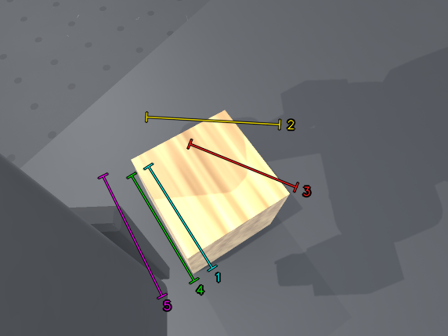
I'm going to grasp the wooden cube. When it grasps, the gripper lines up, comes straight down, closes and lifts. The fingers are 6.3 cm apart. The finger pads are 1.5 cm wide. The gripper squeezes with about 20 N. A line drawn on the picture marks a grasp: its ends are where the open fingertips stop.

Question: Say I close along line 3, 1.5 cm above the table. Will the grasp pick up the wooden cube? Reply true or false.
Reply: false
